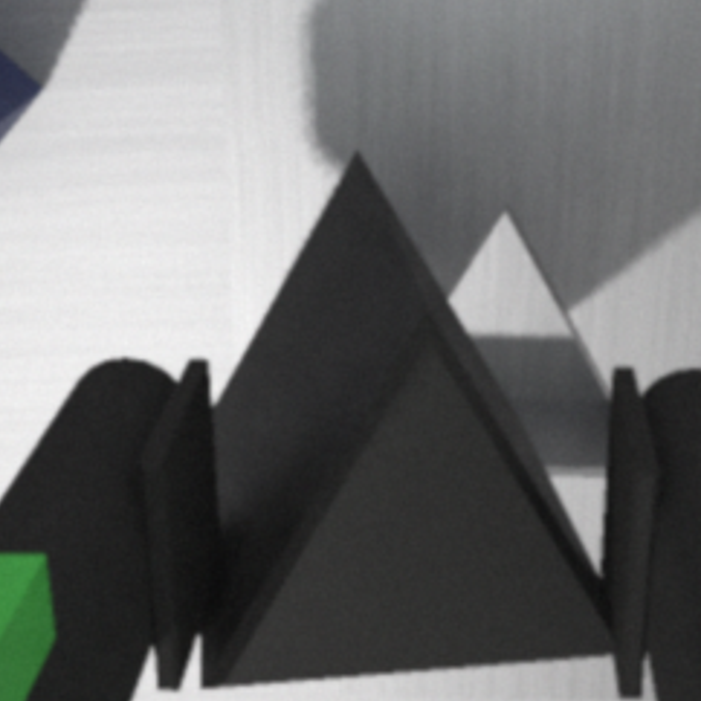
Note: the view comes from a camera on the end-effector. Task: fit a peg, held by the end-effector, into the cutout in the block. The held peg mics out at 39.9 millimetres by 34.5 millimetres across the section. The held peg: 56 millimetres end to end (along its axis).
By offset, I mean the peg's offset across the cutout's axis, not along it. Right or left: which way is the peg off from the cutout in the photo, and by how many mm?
Left, 18.2 mm
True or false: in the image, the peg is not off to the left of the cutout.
False
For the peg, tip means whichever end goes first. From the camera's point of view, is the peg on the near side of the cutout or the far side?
The near side.
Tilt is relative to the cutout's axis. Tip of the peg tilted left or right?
Left
